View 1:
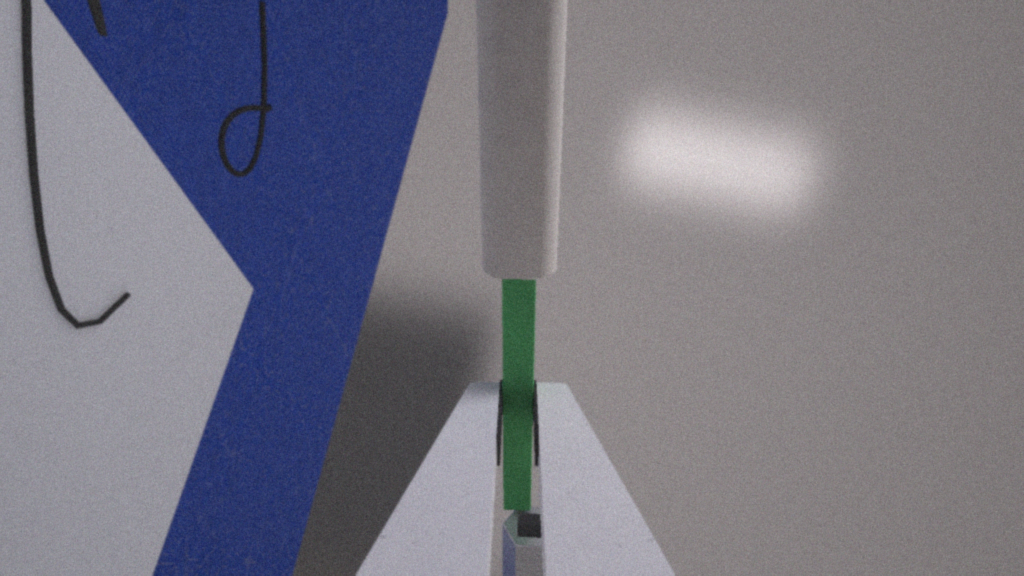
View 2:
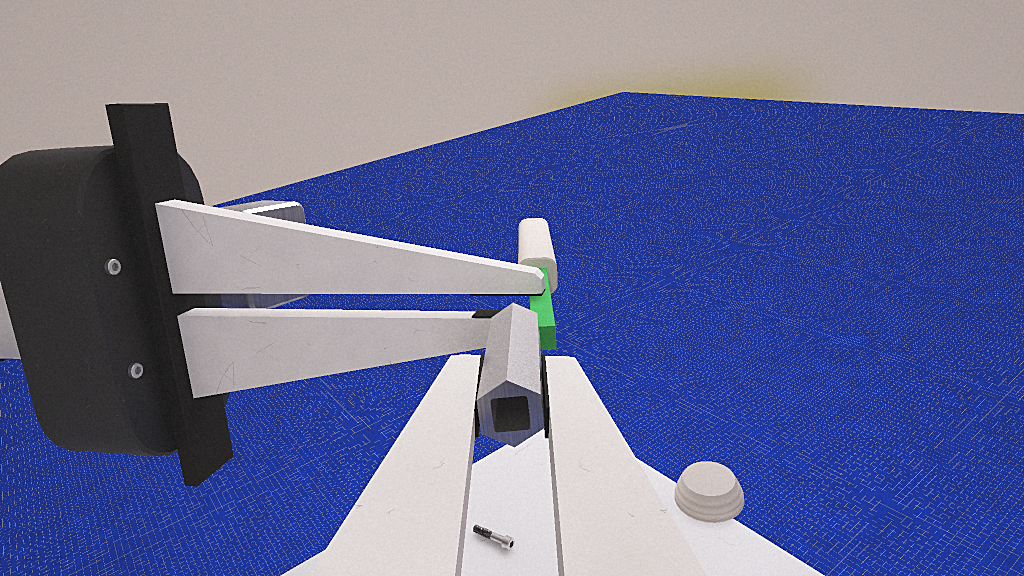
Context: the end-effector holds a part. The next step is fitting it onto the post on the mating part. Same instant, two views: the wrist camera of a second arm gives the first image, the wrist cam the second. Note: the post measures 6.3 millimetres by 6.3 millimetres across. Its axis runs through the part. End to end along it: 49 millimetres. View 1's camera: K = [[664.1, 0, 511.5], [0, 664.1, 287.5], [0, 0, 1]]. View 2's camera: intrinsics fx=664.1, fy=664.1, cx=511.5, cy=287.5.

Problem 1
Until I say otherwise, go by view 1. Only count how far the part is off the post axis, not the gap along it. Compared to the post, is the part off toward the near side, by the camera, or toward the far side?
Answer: Toward the near side, 6.8 mm.
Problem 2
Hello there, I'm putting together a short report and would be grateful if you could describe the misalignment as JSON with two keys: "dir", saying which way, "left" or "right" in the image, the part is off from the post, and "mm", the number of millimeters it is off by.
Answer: {"dir": "right", "mm": 3.5}
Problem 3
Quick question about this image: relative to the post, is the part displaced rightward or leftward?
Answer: It's displaced rightward.
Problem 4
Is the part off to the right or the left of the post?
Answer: It's off to the right.
